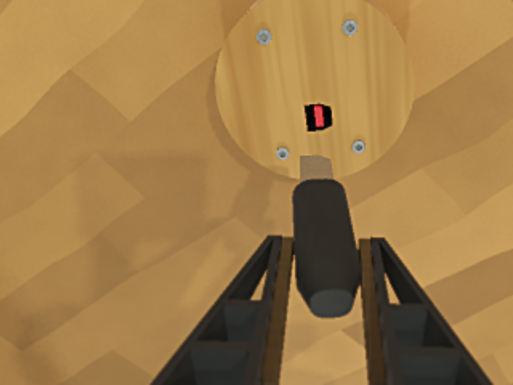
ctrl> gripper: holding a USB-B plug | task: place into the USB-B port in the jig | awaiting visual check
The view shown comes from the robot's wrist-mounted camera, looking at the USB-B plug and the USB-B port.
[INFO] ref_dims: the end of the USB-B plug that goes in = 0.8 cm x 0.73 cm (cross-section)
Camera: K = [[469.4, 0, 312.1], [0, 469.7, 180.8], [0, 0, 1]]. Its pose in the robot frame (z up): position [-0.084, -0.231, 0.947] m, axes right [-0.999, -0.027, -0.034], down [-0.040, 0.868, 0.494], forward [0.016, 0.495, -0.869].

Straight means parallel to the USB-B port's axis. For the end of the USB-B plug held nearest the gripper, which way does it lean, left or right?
right
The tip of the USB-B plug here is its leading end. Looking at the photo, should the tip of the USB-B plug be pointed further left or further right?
It should be pointed further right.
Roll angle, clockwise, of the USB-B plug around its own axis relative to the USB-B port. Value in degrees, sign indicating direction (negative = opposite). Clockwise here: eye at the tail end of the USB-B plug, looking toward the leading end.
6.6
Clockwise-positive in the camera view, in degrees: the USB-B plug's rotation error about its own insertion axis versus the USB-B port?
6.6°
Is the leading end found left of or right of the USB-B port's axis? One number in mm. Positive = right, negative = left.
-0.2
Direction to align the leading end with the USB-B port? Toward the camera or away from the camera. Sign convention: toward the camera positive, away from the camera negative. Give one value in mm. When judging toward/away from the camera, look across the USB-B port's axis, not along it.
0.0
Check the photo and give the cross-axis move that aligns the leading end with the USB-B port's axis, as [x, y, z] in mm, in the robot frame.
[-0.2, 0.0, 0.0]
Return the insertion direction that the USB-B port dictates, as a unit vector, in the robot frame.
[0.00, 0.00, -1.00]
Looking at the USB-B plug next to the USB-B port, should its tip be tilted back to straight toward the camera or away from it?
Its tip should be tilted back away from the camera.
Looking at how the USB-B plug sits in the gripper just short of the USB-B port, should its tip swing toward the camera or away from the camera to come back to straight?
Its tip should swing 4.9° away from the camera.
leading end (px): [315, 168]
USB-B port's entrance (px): [318, 117]
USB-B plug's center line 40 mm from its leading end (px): [330, 296]
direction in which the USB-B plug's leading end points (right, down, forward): [-0.06, -0.57, 0.82]
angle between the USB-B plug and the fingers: 7.7°
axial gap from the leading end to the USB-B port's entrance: 33.0 mm
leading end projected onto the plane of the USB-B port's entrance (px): [318, 117]
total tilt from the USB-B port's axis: 7.6°
